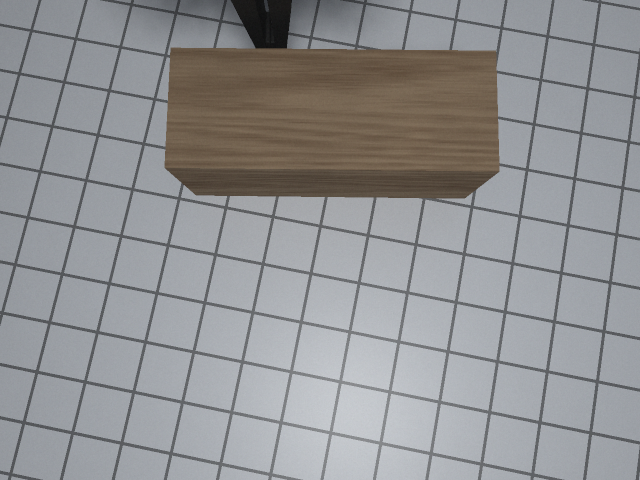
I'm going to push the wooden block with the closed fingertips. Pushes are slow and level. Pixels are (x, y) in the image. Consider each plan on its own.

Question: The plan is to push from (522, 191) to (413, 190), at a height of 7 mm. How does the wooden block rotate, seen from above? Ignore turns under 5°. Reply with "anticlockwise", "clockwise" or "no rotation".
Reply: clockwise

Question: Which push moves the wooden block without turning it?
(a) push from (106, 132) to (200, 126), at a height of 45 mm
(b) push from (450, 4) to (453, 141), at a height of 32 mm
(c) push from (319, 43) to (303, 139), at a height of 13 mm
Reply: (a)

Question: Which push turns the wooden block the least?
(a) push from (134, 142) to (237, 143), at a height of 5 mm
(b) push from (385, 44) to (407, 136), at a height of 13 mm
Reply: (a)

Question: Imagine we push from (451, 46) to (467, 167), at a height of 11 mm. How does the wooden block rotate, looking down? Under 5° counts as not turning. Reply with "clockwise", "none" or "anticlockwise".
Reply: clockwise

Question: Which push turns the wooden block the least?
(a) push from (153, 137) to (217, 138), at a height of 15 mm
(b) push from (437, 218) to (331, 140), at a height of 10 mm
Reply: (a)

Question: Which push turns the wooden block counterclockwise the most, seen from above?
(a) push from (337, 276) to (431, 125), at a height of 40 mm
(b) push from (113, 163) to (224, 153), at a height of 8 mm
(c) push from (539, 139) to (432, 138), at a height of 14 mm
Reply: (a)
